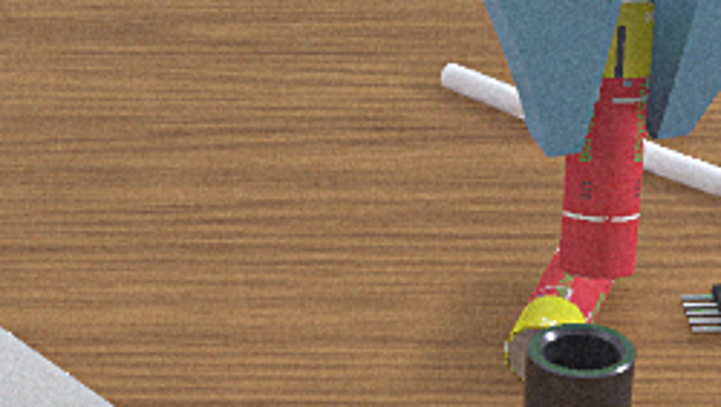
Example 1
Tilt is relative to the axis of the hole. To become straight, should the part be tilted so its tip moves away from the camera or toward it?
It should be tilted so its tip moves away from the camera.

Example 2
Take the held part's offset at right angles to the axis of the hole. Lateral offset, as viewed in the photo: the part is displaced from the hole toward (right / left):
Right
